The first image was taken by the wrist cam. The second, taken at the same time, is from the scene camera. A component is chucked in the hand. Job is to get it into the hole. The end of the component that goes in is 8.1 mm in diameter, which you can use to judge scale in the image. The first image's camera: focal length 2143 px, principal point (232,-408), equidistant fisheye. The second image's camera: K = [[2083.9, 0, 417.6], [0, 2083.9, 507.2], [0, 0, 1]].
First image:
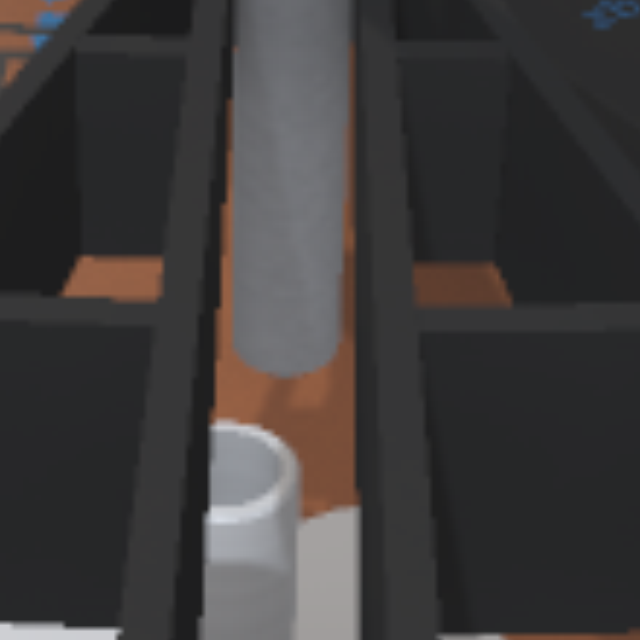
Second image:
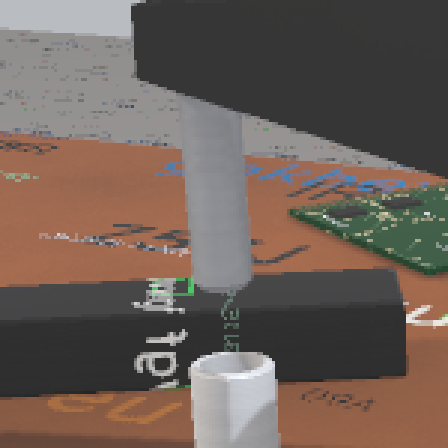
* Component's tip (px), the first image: (285,352)
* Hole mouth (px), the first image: (226,468)
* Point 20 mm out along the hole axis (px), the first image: (226,271)
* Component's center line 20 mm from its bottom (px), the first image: (290,139)
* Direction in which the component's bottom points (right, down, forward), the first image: [0.00, 0.94, 0.33]
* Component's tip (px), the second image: (223,286)
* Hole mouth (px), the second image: (232,363)
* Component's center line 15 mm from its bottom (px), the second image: (215,177)
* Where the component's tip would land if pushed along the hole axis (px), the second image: (228,351)
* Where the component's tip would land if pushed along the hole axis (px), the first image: (283,438)
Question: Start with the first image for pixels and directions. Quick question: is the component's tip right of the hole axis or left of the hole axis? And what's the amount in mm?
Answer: 4 mm right
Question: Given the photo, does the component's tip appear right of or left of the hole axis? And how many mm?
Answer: 4 mm right
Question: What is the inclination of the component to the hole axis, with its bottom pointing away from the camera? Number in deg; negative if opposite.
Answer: -1
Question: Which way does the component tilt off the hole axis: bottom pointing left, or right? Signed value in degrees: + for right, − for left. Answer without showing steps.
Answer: 0
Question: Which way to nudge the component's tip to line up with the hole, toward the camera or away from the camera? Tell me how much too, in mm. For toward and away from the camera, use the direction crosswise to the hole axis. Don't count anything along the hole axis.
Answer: 3 mm toward
